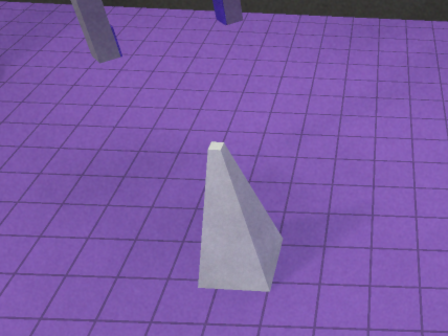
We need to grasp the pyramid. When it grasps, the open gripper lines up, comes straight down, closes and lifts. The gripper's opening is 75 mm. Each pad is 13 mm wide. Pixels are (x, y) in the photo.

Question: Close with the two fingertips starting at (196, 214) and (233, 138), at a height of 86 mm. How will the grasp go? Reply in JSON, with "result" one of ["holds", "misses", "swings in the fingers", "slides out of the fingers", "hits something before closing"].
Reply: {"result": "holds"}
